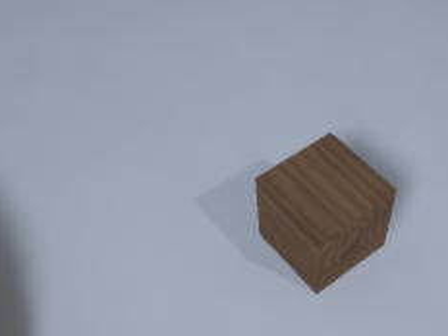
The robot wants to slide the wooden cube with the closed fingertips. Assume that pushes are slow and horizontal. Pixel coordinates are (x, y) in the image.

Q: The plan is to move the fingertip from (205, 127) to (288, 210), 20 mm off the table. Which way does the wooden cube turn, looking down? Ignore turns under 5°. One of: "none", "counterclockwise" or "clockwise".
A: counterclockwise
